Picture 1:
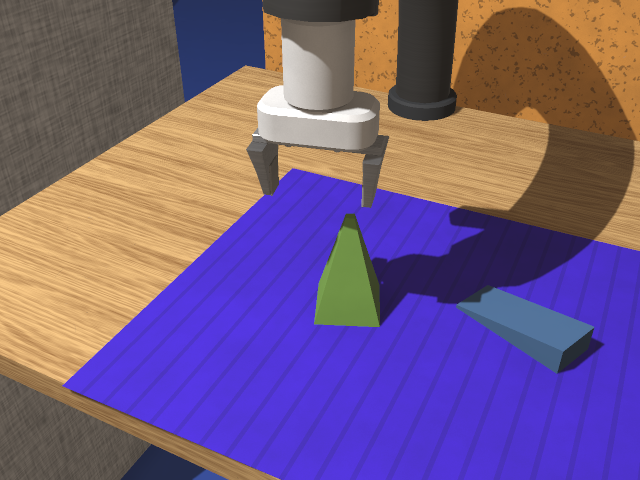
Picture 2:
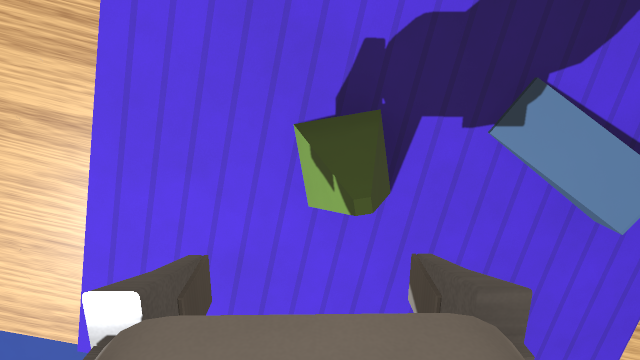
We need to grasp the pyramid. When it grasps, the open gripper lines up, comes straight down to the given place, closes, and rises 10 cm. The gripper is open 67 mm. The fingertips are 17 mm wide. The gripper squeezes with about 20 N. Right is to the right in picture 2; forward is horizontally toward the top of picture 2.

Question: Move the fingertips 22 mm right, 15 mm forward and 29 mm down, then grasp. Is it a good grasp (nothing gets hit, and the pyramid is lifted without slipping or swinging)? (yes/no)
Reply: yes
